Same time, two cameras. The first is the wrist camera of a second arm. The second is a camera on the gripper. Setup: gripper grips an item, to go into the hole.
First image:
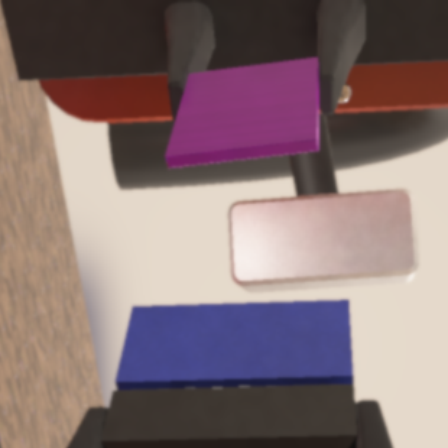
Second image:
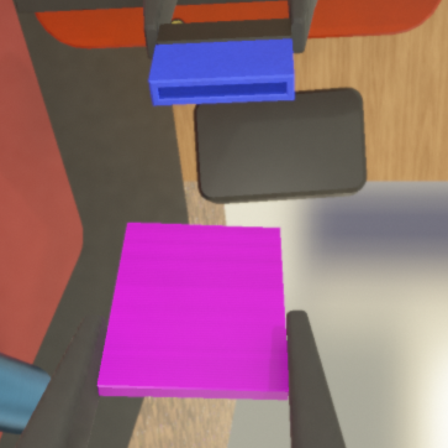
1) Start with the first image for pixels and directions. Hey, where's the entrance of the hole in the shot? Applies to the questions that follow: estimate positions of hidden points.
(242, 316)

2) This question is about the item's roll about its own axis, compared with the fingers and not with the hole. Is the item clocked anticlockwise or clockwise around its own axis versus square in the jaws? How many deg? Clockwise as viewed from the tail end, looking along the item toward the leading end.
5 degrees clockwise

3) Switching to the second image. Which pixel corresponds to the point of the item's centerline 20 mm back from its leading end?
(198, 323)

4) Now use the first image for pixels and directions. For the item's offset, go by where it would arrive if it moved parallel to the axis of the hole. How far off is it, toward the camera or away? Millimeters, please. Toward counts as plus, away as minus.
+2.6 mm

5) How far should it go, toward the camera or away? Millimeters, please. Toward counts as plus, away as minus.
-2.6 mm

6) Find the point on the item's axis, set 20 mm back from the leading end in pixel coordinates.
(249, 98)

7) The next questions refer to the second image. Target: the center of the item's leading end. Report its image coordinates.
(204, 229)

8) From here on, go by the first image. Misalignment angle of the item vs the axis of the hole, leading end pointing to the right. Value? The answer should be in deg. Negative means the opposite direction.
-1

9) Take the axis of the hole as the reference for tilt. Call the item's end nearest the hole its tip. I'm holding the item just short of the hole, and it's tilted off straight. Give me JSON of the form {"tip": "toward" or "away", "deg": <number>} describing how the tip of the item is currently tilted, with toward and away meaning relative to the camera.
{"tip": "toward", "deg": 2}

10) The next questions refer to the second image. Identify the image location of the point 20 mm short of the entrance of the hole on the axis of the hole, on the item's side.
(218, 155)

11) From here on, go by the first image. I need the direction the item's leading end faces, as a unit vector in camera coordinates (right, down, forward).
[-0.03, 0.66, -0.75]

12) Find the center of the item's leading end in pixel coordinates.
(241, 154)

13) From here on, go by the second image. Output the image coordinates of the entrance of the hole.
(222, 91)

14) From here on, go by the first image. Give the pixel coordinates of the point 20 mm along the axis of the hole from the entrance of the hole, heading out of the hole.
(249, 226)

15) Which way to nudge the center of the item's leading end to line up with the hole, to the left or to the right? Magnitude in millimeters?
2.3 mm right

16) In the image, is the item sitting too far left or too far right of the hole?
Left

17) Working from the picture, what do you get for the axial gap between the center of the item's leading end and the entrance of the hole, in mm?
35.2

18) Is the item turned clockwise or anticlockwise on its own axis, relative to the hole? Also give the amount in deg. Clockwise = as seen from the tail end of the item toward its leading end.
5 degrees clockwise

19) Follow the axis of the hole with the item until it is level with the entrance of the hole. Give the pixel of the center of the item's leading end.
(225, 299)

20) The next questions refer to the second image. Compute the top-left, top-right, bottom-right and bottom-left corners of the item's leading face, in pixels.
(127, 221), (280, 226), (279, 236), (128, 232)

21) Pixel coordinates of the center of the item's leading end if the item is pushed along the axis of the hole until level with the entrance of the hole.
(213, 105)
